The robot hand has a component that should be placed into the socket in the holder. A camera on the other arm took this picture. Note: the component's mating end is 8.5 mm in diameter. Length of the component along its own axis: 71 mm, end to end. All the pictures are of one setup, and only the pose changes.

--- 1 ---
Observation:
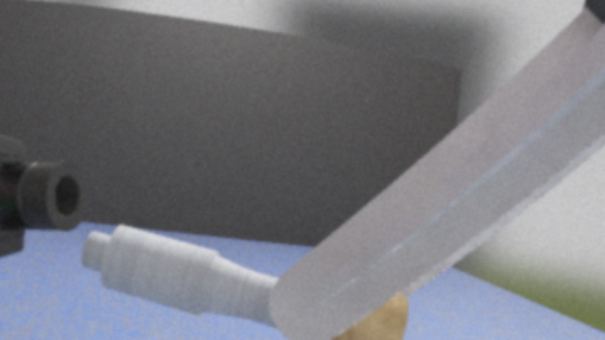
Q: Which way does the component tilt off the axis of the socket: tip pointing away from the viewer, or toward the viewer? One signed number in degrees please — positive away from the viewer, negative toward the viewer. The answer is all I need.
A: -15
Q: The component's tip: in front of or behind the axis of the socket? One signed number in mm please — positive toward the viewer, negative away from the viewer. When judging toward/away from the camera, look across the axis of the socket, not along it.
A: -4.9
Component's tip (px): (88, 249)

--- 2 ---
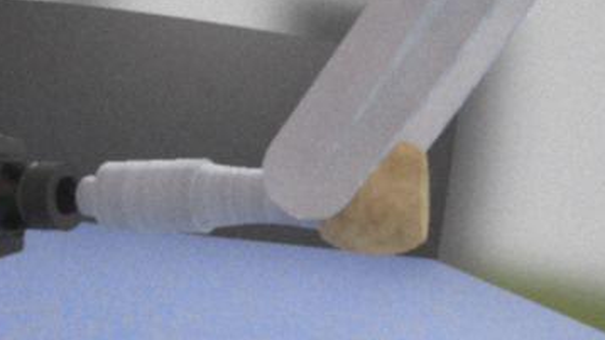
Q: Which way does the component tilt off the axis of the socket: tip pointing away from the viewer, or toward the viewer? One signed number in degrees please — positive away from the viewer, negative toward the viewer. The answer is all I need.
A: 0
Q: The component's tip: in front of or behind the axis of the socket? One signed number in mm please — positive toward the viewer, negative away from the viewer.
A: 0.0
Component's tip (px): (87, 196)

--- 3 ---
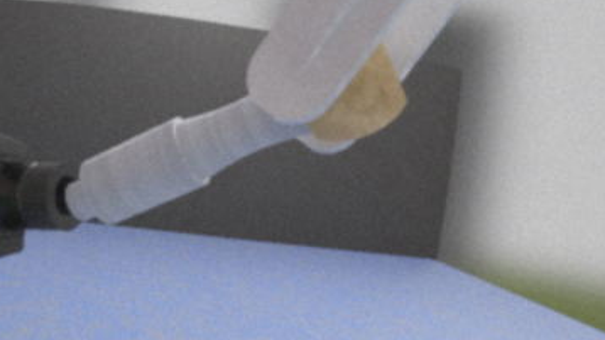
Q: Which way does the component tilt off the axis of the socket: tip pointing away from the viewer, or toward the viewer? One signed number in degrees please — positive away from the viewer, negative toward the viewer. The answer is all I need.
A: -5
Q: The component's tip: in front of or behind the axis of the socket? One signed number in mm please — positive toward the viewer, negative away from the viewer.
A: 2.4
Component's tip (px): (77, 202)

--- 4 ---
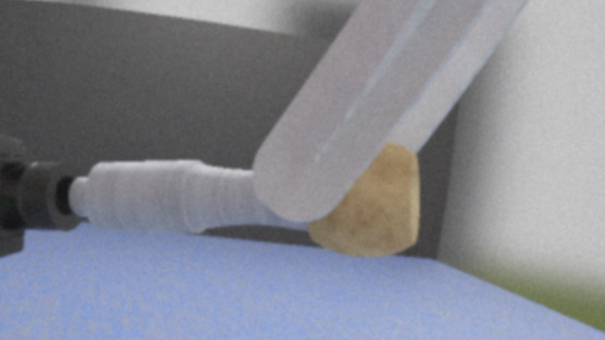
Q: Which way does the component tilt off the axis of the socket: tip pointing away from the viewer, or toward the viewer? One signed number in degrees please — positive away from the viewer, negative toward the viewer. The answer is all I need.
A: 0
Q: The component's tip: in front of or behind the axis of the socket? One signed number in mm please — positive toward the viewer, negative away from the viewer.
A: 0.0
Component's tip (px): (80, 196)

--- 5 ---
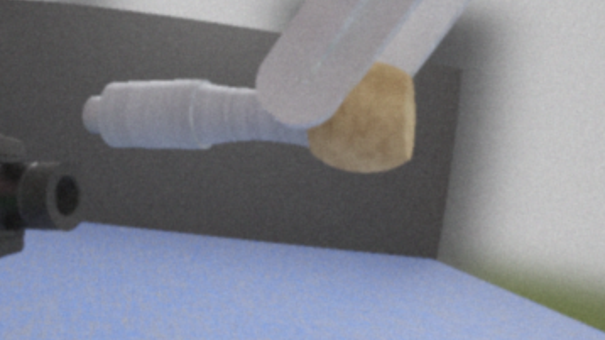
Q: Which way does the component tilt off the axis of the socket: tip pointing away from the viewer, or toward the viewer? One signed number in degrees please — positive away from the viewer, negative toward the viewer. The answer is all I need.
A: 1
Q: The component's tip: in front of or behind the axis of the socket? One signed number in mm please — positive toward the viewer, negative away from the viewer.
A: -8.3
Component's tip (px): (93, 115)

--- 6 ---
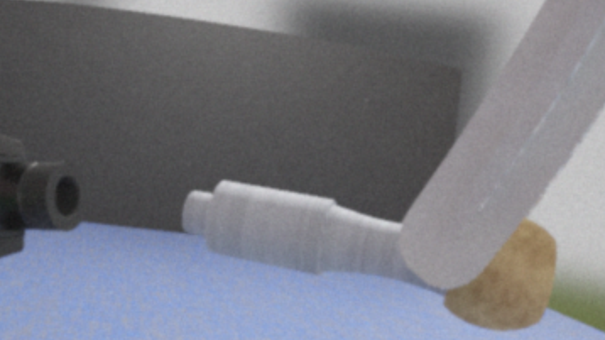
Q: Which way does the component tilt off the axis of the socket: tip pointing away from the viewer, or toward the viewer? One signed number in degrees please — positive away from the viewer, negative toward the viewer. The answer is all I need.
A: -4
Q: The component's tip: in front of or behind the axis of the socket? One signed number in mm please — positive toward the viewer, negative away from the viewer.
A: -2.4
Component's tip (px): (190, 211)

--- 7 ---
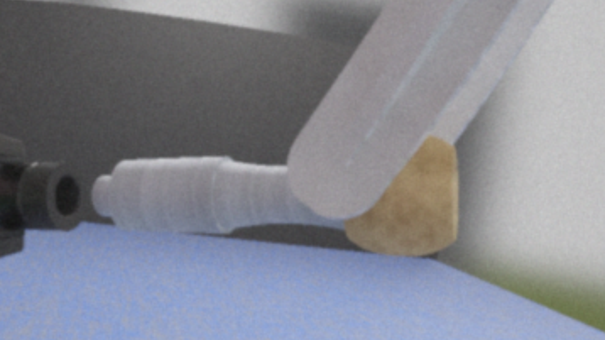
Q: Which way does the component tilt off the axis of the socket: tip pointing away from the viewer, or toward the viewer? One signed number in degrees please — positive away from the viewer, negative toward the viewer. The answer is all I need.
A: 1
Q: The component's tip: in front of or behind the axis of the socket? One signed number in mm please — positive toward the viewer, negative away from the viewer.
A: 2.1
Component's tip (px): (103, 195)

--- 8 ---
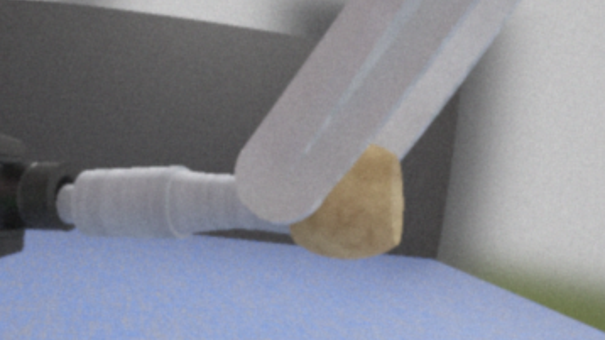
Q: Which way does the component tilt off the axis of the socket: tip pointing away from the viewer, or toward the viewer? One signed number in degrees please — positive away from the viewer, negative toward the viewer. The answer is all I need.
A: 0
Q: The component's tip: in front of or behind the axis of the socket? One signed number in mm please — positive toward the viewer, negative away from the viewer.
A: 0.3
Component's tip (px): (67, 204)
